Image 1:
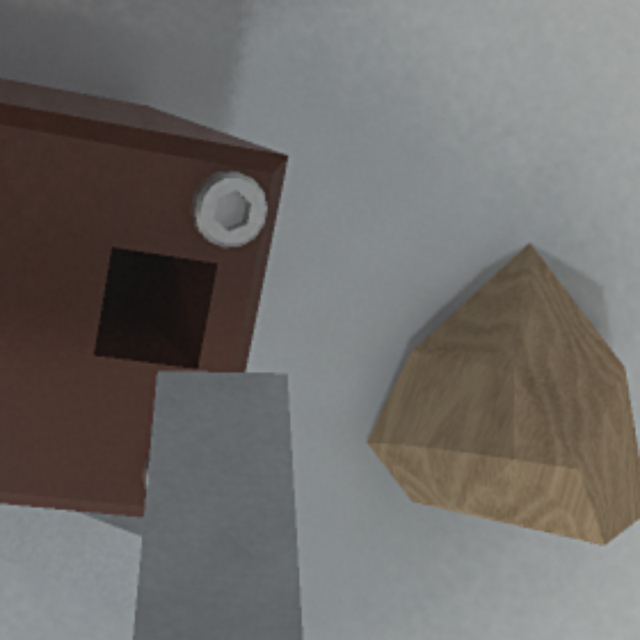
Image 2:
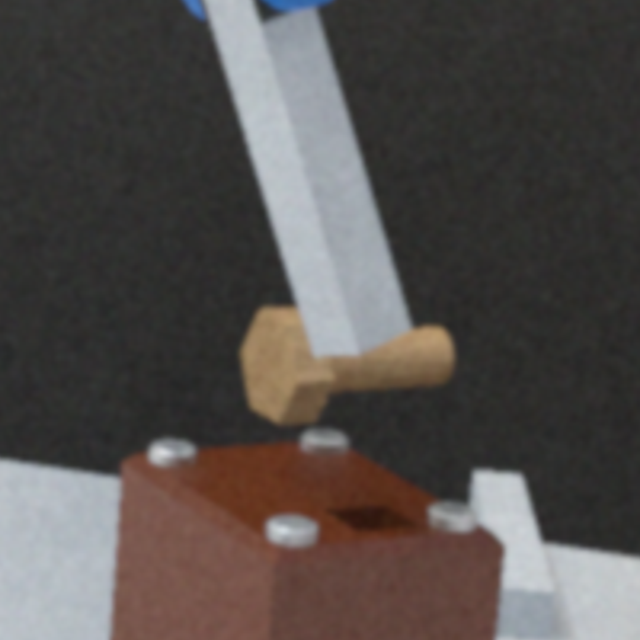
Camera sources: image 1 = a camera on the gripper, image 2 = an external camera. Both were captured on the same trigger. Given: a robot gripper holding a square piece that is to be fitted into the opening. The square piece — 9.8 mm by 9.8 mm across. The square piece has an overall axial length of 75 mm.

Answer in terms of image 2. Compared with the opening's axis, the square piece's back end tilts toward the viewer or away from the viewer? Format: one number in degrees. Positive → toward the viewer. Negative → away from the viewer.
-1
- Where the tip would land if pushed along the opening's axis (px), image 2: (346, 520)
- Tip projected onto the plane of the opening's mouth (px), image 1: (149, 352)
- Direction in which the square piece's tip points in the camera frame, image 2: [0.30, 0.94, 0.16]
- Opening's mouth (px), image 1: (155, 309)
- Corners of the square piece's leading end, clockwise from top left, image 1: (157, 371), (287, 373), (282, 481), (158, 479)
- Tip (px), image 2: (362, 342)
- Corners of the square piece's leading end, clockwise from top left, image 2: (313, 356), (364, 331), (411, 329), (360, 354)

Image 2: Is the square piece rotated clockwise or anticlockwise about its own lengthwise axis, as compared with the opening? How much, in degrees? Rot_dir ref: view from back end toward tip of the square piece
12° anticlockwise
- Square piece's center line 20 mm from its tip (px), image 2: (320, 204)
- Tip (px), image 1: (221, 427)

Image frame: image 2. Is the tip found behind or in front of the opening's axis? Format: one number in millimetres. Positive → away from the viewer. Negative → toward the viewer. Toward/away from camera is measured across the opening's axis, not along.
-2.2

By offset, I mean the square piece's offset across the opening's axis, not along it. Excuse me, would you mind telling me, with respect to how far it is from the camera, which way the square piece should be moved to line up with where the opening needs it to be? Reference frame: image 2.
Farther from the camera
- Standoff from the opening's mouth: 25.5 mm

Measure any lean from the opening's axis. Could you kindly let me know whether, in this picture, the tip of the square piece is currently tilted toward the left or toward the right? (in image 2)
The tip is tilted toward the right.

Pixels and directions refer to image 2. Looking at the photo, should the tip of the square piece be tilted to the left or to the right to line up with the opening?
To the left.
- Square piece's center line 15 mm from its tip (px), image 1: (219, 541)
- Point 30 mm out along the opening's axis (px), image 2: (390, 309)
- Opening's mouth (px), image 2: (371, 518)
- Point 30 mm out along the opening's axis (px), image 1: (246, 392)
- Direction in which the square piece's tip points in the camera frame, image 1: [0.00, -0.56, 0.83]

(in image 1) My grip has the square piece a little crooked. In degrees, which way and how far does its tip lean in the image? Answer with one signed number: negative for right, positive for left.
-15°

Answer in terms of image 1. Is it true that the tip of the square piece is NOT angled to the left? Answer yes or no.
yes
